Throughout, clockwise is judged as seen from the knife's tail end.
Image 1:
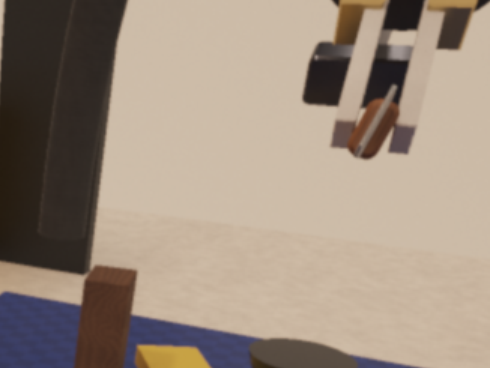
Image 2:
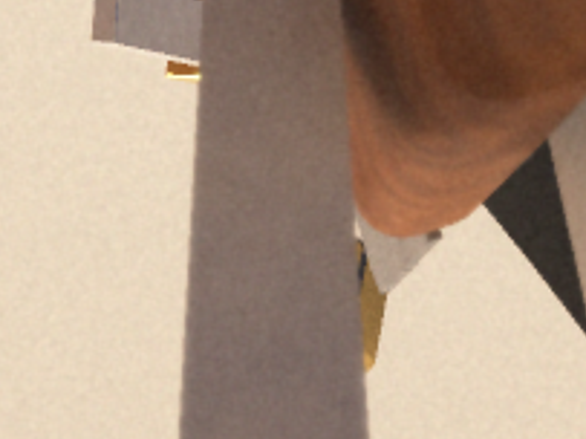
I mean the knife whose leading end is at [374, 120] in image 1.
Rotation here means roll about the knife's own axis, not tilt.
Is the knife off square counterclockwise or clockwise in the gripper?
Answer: counterclockwise
